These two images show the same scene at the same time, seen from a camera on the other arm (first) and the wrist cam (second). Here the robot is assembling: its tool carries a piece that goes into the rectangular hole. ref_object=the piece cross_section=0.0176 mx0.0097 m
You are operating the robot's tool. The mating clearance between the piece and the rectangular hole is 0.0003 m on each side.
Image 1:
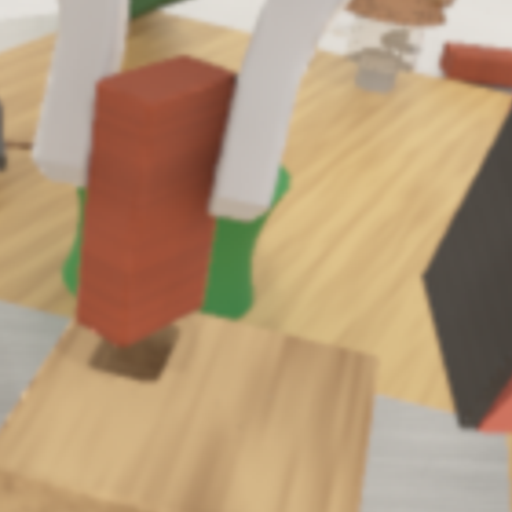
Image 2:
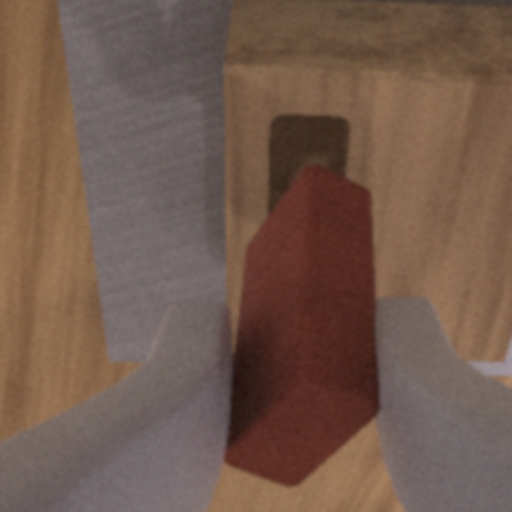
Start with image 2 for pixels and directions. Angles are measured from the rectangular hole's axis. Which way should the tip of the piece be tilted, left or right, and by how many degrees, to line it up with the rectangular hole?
Left, 2 degrees
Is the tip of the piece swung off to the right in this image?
Yes.
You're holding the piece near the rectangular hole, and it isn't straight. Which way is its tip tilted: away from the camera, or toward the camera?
toward
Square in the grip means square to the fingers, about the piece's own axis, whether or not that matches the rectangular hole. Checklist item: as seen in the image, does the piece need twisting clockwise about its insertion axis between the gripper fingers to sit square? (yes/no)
No
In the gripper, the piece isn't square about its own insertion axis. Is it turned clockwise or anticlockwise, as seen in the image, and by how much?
clockwise, 32°
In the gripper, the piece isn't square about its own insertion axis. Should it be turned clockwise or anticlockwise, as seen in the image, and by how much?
anticlockwise, 32°
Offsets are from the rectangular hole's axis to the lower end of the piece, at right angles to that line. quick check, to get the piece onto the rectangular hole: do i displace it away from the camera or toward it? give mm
toward the camera, 2.7 mm
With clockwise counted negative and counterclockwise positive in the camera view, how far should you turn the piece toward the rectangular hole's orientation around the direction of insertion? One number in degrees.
+28°
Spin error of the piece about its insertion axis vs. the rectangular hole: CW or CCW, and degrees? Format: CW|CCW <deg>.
CW 28
